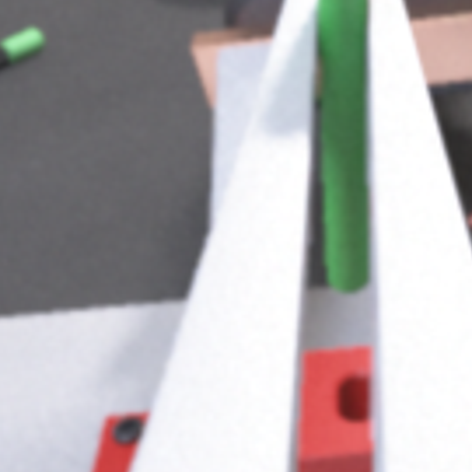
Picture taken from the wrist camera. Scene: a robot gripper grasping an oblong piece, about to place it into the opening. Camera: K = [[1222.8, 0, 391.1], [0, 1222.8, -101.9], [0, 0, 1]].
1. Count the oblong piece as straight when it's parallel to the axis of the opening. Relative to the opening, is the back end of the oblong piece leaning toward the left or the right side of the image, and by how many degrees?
Toward the right side, 3.1 degrees
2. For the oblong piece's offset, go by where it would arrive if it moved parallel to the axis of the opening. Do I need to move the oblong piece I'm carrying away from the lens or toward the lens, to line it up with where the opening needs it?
I need to move it toward the lens.
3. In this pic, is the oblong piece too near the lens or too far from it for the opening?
Too far
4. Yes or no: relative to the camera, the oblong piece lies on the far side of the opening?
Yes
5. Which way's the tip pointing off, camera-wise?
Away from the camera.
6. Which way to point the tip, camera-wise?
Toward the camera.
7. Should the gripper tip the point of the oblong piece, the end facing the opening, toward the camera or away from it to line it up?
Toward the camera
